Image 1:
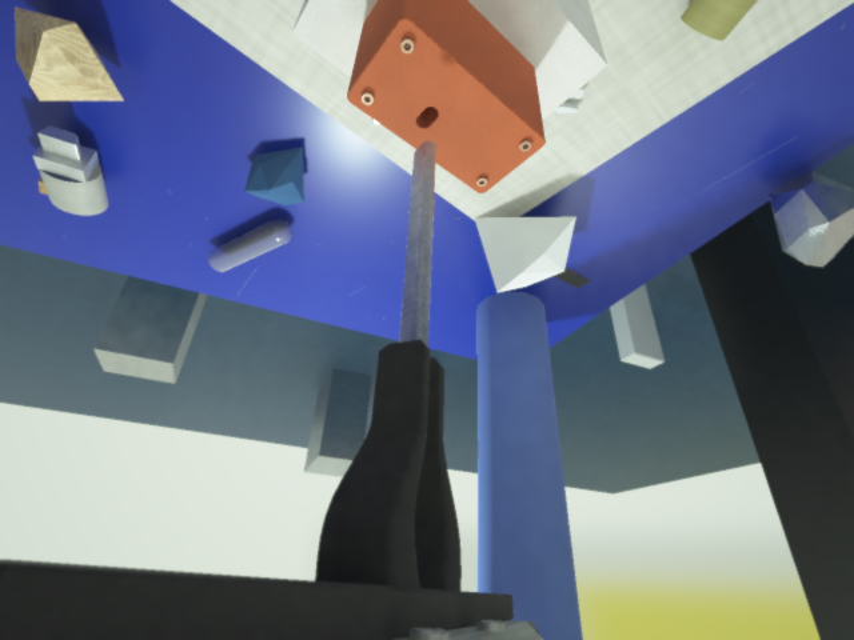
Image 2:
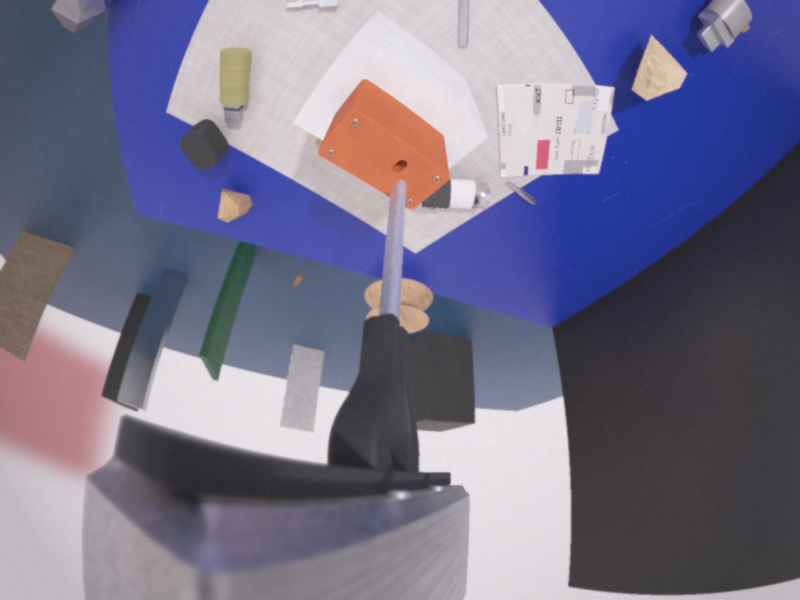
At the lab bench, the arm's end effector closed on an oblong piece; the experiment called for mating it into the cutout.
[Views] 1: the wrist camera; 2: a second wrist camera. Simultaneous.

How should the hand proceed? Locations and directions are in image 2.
It's lined up and straight, so slide it straight in.

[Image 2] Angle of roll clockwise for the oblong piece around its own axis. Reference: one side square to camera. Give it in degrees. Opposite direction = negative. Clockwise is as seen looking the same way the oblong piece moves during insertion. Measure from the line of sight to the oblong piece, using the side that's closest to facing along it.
35.9

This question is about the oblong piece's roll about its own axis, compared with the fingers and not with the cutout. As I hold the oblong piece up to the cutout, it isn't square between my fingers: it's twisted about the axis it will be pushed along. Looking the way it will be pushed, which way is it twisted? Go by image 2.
Counterclockwise

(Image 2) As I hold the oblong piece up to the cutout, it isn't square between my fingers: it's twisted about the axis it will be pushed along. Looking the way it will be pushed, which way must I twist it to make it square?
Clockwise
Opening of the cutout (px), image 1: (427, 117)
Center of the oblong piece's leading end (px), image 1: (425, 150)
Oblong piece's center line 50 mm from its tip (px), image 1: (416, 285)
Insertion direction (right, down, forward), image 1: [0.04, -0.85, 0.52]
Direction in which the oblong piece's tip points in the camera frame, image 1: [0.04, -0.86, 0.52]
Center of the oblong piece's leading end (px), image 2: (398, 186)
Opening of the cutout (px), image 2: (399, 166)
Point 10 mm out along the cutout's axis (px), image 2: (399, 178)
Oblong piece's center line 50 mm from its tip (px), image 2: (391, 275)
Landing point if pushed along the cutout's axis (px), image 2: (399, 166)
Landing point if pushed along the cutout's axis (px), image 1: (427, 117)
